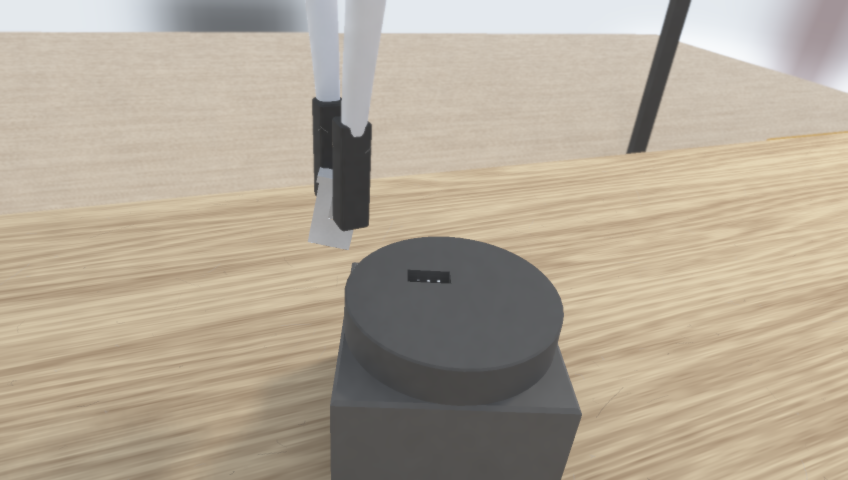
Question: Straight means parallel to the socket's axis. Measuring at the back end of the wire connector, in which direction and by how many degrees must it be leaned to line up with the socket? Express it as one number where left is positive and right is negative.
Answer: +11°

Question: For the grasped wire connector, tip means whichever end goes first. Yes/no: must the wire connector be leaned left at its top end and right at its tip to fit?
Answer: yes

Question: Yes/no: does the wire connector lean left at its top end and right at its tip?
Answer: no

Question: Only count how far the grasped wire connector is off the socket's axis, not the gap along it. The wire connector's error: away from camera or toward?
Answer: Away from the camera.

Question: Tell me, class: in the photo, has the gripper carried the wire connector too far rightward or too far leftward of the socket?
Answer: It has carried it too far leftward.

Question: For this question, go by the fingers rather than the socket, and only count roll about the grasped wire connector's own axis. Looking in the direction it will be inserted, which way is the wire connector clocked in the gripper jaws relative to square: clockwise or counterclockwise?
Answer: Clockwise

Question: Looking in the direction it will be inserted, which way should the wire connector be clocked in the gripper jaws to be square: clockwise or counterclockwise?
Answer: Counterclockwise
